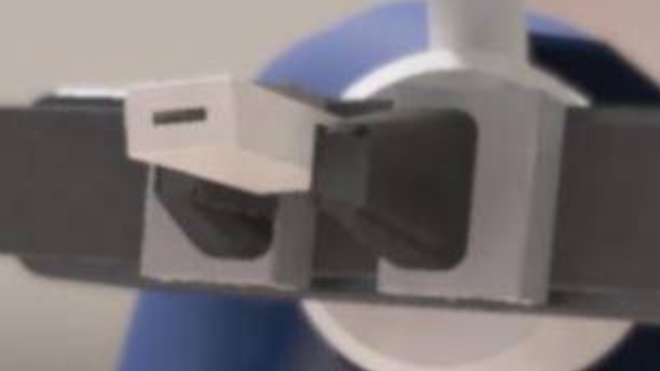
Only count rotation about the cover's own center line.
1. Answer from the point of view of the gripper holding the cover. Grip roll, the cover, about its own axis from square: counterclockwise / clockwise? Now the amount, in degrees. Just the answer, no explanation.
clockwise, 7°
